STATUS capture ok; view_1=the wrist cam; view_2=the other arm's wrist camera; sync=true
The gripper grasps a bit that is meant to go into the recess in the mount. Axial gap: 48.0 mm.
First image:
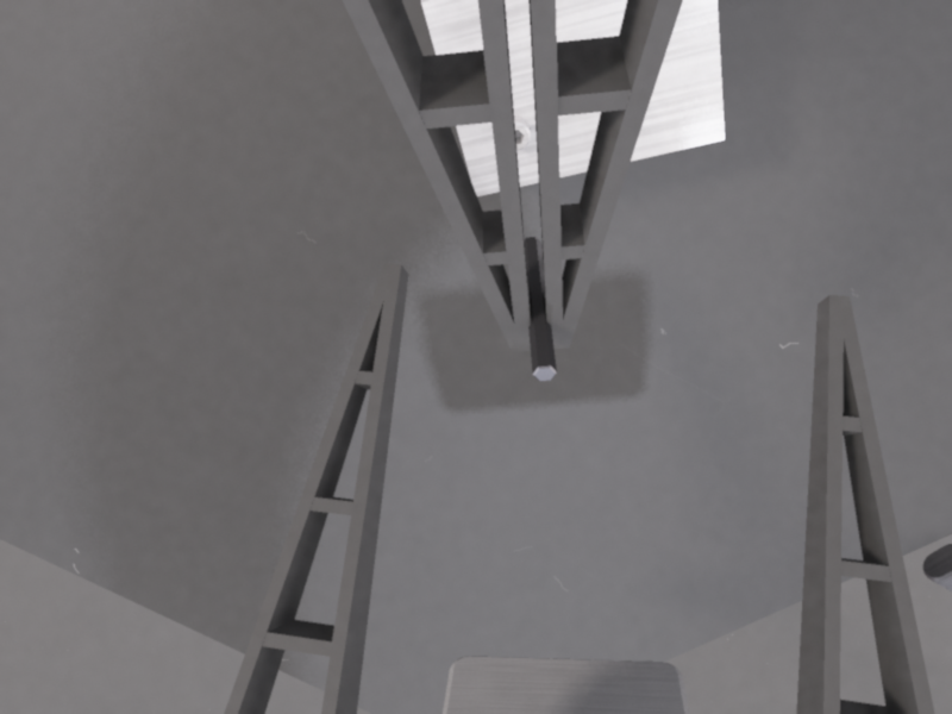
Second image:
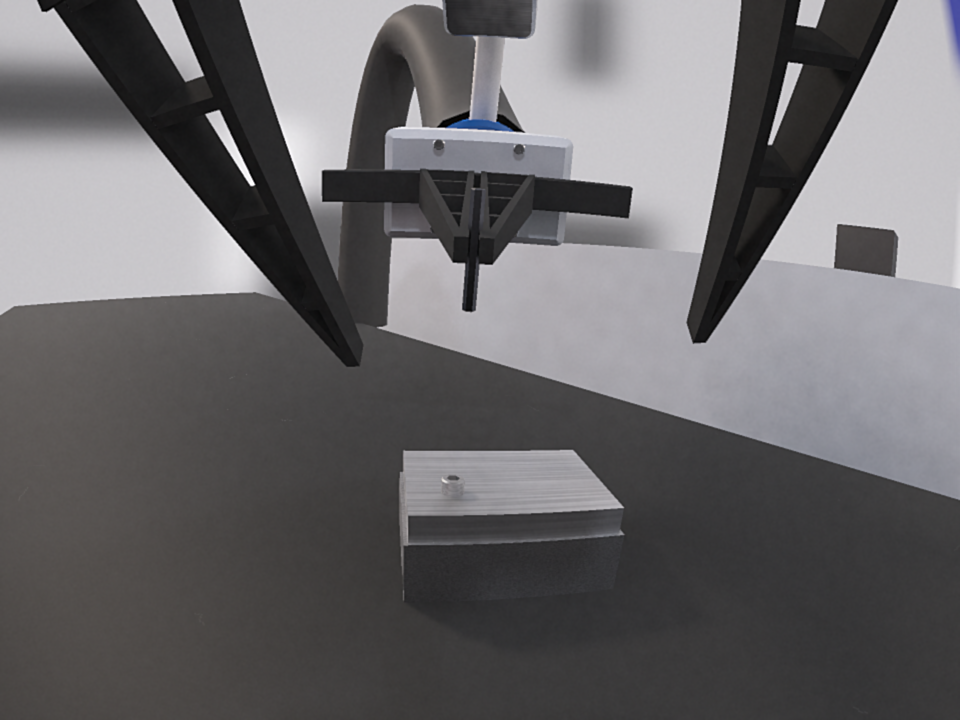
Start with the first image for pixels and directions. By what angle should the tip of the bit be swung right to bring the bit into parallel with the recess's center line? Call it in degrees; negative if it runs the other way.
1
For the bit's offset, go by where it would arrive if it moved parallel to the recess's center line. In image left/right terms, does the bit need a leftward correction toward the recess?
Yes
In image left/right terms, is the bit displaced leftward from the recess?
No
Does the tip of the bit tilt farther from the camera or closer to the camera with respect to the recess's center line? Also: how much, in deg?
Closer, 9 degrees
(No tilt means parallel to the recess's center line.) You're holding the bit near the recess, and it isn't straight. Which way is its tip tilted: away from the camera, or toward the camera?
toward
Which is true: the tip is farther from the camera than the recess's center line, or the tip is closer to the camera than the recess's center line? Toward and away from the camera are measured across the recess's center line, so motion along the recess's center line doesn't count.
Farther
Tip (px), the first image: [531, 243]
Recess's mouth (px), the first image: [515, 137]
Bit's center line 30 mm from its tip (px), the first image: [544, 366]
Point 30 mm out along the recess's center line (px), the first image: [518, 194]
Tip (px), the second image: [468, 310]
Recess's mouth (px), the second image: [453, 478]
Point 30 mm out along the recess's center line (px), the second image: [458, 376]
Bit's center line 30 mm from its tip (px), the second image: [478, 195]
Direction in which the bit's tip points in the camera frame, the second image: [-0.08, 0.93, 0.36]
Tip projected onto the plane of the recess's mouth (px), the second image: [459, 480]
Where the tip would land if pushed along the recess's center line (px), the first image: [523, 141]
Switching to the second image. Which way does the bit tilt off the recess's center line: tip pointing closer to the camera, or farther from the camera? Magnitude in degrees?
Farther, 9 degrees
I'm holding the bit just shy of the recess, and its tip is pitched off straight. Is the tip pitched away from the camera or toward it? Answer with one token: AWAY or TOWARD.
AWAY
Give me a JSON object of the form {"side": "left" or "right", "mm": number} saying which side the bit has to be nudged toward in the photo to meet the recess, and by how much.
{"side": "left", "mm": 1.8}
